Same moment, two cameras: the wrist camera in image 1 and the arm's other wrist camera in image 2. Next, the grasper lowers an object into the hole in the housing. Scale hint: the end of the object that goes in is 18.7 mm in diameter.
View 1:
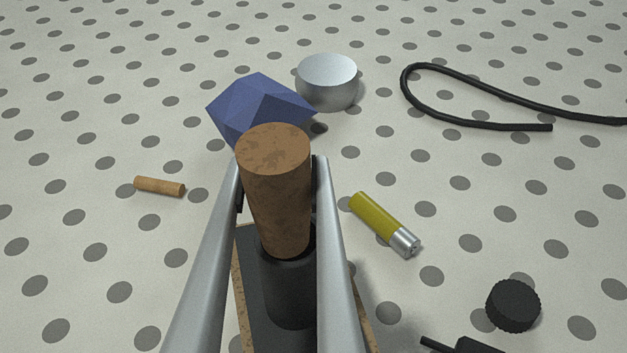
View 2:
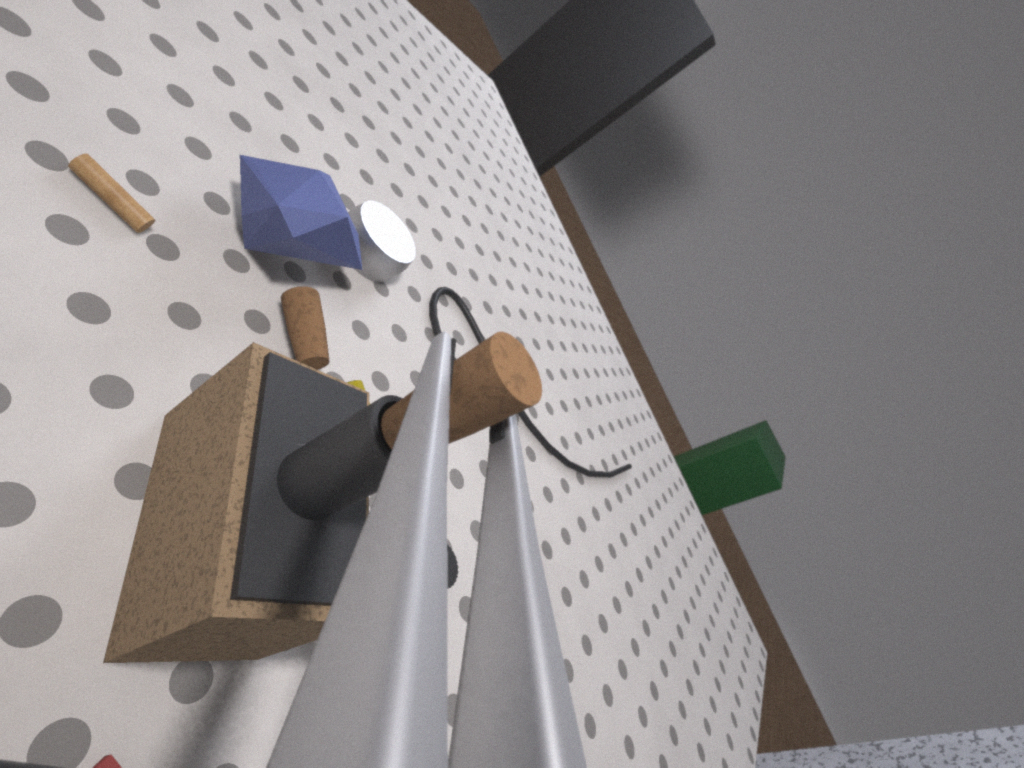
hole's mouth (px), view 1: [289, 237]
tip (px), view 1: [285, 238]
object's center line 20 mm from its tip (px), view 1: [279, 198]
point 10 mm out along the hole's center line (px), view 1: [288, 217]
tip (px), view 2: [403, 432]
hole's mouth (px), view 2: [404, 432]
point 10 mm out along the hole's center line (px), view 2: [429, 417]
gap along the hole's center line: 1.5 mm
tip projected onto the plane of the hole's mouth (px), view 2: [400, 434]
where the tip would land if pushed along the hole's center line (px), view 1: [285, 240]
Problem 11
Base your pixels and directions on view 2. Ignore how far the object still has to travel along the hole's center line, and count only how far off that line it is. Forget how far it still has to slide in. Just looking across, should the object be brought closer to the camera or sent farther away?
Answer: farther away
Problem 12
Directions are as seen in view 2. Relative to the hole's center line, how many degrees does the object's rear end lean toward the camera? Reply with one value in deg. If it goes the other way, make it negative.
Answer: 2
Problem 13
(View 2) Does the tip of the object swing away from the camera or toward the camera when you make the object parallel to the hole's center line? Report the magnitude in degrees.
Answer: 2° toward
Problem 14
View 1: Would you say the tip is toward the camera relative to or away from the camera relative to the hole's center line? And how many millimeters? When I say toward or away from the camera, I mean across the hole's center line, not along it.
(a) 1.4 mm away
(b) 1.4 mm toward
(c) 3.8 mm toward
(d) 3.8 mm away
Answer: b
